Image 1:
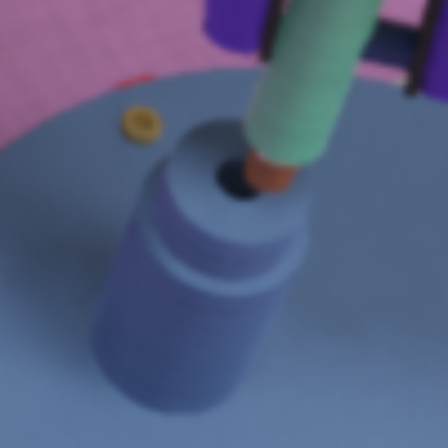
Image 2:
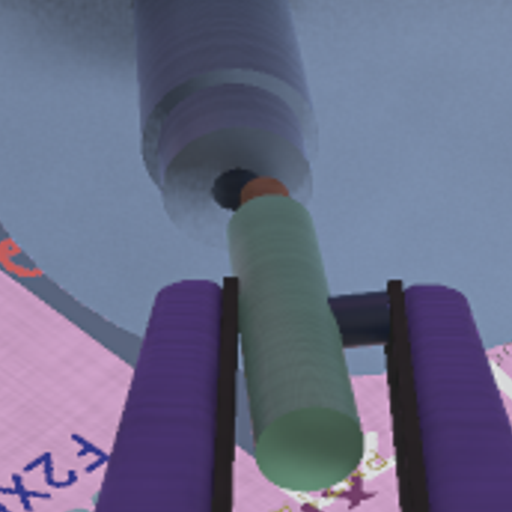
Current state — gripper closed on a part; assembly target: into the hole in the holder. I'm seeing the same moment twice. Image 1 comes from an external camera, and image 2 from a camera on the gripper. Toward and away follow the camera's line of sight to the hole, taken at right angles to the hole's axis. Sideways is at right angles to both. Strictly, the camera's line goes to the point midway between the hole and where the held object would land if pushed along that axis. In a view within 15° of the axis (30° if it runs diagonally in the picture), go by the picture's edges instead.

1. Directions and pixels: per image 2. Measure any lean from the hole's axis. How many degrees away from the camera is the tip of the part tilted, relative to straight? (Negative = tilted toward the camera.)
7°
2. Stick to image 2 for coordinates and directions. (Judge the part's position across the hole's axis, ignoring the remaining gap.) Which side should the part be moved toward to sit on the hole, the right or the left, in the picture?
left
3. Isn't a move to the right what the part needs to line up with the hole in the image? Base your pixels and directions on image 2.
No
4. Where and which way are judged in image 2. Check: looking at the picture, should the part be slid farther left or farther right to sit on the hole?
Farther left
